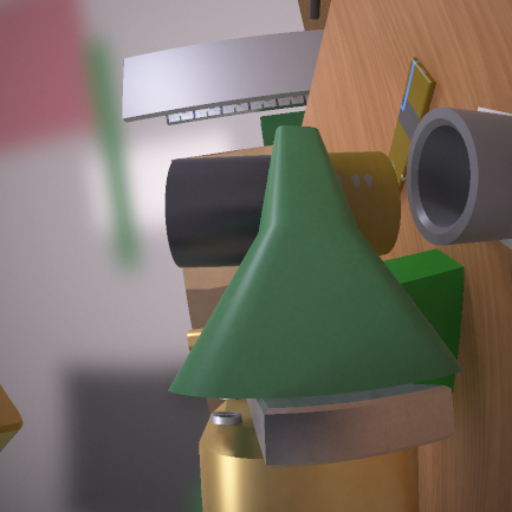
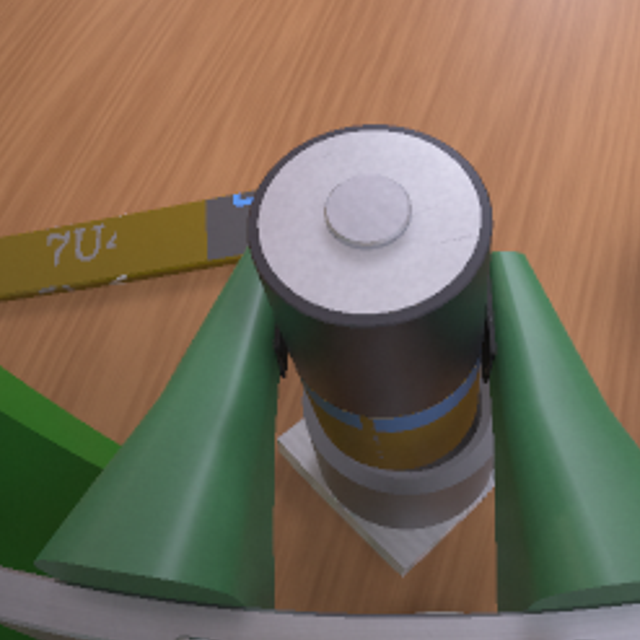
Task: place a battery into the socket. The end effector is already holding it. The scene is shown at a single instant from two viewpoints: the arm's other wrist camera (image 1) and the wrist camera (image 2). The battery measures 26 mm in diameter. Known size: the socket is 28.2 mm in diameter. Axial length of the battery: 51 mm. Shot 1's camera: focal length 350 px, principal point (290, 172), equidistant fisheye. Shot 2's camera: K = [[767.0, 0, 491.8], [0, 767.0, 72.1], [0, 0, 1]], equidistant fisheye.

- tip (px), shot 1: (380, 203)
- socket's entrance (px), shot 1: (436, 176)
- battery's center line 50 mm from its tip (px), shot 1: (177, 213)
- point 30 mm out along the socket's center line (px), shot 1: (331, 174)
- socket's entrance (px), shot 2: (405, 397)
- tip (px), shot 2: (395, 393)
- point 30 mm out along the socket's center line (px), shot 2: (406, 318)
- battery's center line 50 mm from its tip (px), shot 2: (368, 214)
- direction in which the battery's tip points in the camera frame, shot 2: [-0.05, 0.72, 0.70]
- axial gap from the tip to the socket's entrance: 18 mm
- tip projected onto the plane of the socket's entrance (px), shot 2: (396, 432)
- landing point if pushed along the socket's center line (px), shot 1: (439, 202)
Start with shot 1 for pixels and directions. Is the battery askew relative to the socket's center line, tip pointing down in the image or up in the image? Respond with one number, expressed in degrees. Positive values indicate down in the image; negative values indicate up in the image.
-3
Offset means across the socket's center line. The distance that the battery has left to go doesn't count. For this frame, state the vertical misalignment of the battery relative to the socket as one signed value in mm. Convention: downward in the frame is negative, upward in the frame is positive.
-7 mm
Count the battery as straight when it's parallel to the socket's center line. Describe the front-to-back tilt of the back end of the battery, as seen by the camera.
Leaning away from the camera
